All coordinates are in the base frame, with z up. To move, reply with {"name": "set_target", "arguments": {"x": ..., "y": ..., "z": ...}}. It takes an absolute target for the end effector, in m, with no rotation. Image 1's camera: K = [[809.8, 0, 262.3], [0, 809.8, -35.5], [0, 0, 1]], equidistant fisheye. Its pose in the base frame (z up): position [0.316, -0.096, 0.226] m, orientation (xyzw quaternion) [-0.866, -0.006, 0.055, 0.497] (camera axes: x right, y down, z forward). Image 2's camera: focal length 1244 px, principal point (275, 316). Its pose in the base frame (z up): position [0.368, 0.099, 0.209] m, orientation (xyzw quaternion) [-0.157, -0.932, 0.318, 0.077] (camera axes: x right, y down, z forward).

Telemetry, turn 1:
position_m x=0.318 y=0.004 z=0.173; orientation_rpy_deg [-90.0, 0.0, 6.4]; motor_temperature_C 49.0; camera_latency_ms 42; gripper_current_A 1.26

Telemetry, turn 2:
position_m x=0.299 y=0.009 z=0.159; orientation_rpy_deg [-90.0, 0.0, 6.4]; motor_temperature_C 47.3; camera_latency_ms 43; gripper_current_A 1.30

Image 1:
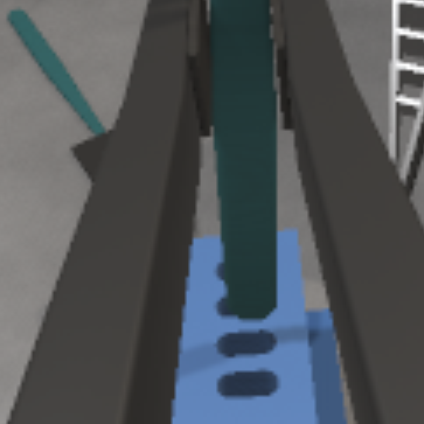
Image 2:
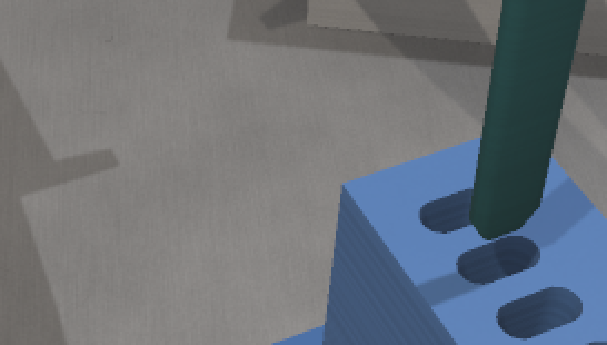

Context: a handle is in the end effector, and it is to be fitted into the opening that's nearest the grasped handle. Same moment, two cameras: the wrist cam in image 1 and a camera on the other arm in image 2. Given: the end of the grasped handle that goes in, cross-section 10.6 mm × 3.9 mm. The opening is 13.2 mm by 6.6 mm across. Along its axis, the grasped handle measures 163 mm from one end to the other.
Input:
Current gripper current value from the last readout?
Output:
1.30 A
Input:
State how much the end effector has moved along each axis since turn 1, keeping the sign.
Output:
x=-0.019 y=0.005 z=-0.014
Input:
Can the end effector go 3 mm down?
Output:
{"name": "set_target", "arguments": {"x": 0.299, "y": 0.009, "z": 0.156}}
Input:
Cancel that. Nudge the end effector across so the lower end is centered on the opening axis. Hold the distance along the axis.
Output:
{"name": "set_target", "arguments": {"x": 0.297, "y": 0.008, "z": 0.159}}
